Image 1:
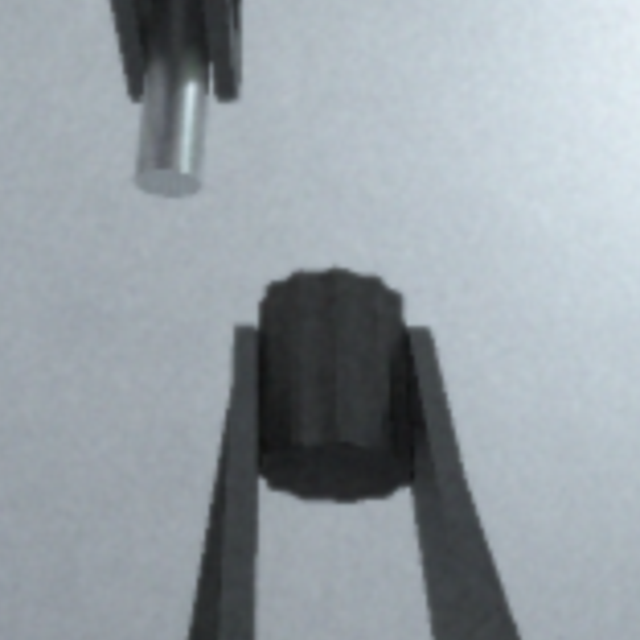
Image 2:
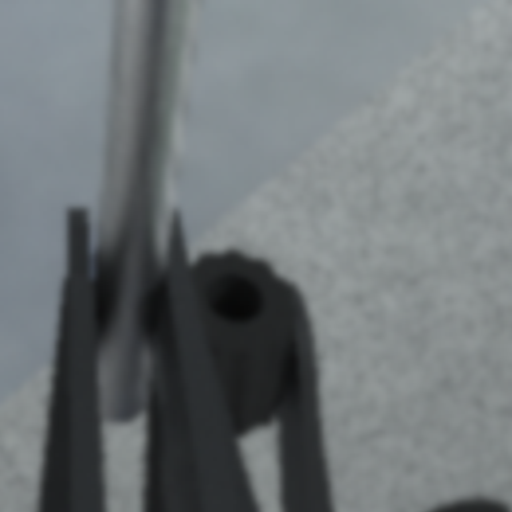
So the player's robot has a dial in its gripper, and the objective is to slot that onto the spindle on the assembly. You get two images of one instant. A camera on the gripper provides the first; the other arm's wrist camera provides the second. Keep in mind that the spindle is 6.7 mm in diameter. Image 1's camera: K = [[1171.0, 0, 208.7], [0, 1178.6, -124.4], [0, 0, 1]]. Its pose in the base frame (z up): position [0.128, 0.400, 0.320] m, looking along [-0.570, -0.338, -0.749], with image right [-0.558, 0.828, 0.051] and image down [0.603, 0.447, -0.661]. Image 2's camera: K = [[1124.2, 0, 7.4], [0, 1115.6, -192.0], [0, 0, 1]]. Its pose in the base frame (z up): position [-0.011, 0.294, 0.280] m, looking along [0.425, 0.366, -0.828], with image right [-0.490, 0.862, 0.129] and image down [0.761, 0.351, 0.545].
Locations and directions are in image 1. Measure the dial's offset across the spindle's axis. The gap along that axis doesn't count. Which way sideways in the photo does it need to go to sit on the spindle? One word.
left
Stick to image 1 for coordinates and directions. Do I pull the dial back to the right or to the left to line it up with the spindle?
left
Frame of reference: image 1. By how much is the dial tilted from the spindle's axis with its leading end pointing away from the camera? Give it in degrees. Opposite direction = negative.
10
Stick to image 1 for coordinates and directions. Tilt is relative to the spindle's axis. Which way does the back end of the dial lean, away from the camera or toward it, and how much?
Toward the camera, 10 degrees.
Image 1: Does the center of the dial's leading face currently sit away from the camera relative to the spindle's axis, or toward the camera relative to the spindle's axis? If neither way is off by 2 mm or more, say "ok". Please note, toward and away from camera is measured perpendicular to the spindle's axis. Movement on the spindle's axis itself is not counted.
Away
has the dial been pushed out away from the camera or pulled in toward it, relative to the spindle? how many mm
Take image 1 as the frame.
pushed out away from the camera, 13 mm
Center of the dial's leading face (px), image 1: (331, 304)
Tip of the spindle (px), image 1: (168, 184)
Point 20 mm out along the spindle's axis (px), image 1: (149, 405)
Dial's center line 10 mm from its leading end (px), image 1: (333, 404)
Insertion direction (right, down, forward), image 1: [0.06, -0.79, 0.61]
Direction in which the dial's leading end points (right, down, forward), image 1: [0.06, -0.68, 0.73]
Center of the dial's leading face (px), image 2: (234, 297)
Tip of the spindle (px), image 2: (117, 392)
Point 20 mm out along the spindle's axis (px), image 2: (109, 470)
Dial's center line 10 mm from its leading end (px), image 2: (228, 351)
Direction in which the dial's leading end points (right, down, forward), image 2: [-0.02, -0.88, -0.47]
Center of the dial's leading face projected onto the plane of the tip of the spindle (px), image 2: (240, 269)
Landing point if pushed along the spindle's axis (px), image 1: (330, 241)
